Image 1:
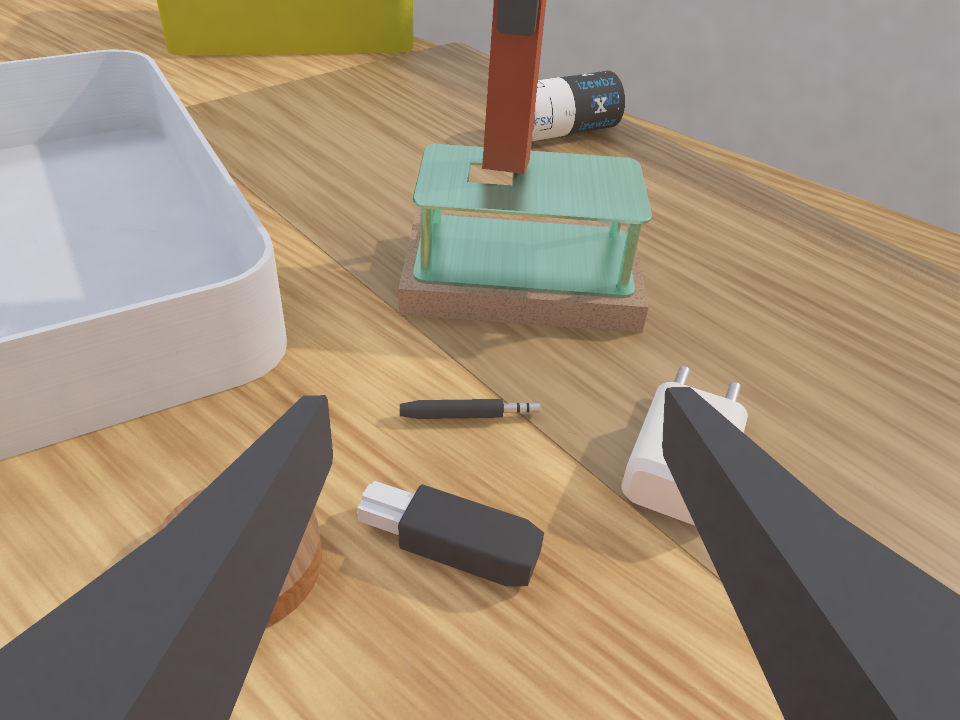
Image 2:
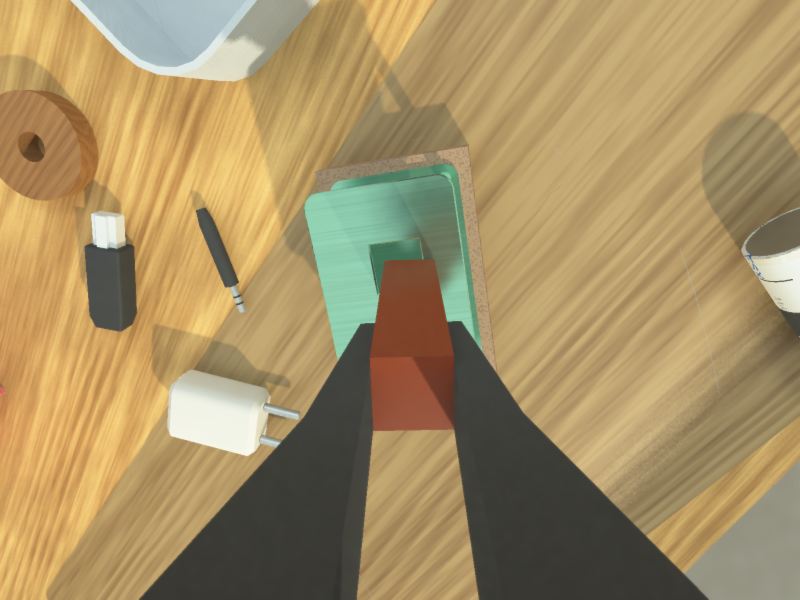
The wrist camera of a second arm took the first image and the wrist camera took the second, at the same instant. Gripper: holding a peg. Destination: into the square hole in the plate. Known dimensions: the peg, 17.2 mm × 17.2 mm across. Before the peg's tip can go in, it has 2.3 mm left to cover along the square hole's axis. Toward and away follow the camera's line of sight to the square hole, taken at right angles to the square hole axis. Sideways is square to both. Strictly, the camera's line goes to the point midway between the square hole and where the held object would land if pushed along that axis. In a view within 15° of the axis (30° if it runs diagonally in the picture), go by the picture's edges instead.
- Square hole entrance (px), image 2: (398, 266)
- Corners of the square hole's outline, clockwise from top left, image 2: (369, 245), (418, 238), (426, 287), (378, 293)
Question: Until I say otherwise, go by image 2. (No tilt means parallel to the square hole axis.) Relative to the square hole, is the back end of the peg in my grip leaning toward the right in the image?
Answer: Yes
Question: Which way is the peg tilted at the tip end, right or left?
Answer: Left
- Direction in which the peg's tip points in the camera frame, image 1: [-0.07, 0.83, 0.56]
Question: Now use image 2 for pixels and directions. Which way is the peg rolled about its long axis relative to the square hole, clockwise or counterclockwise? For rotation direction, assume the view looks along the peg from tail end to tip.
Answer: Clockwise
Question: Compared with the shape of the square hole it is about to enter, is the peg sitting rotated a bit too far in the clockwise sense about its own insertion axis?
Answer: Yes
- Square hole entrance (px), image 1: (491, 172)
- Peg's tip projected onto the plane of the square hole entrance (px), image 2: (410, 281)
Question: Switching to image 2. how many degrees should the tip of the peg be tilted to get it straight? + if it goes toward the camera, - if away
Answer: +4°
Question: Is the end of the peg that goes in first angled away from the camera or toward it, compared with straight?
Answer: away
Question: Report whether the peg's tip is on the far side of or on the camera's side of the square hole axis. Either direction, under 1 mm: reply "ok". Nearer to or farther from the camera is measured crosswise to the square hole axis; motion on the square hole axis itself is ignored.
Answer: Far side
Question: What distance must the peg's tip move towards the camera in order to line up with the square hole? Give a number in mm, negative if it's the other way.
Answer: 2.9
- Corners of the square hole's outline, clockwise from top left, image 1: (471, 161), (513, 164), (512, 184), (468, 181)
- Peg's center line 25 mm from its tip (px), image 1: (511, 102)
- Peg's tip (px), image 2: (410, 283)
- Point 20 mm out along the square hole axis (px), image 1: (494, 126)
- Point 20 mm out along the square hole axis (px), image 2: (388, 284)
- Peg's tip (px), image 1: (506, 164)
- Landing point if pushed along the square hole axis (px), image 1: (505, 169)
